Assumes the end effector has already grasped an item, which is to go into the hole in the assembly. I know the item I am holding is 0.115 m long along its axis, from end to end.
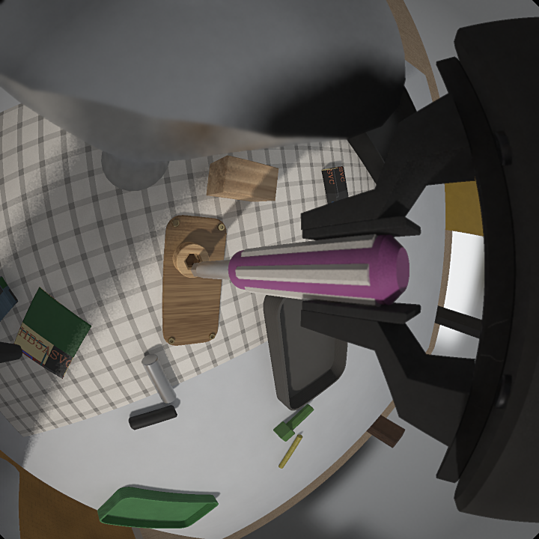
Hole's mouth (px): (193, 261)
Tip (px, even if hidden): (197, 269)
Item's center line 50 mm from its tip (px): (241, 269)
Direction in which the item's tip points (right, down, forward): [-0.63, 0.00, 0.78]
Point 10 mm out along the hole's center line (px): (198, 264)
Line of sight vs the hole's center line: 20°
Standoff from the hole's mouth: 0.0034 m
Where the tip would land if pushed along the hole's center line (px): (195, 268)
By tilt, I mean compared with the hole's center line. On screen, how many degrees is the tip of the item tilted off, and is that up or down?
12°, down
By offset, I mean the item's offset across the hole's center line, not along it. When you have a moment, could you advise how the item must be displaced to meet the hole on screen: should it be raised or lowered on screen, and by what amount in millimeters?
Raised, 4.8 mm
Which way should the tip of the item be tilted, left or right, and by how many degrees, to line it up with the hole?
Right, 5 degrees
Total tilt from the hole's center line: 13°
